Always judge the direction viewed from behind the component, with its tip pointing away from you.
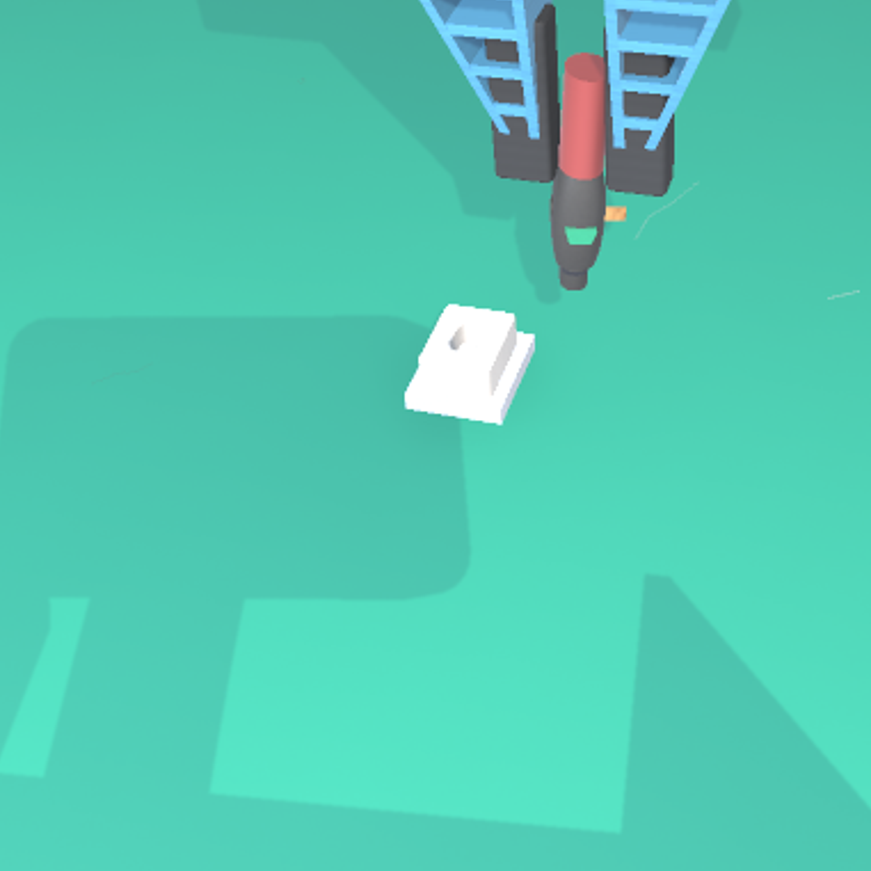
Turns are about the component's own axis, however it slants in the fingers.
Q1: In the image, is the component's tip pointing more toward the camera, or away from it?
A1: Away
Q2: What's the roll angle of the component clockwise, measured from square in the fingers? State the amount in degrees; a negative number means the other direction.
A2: -21
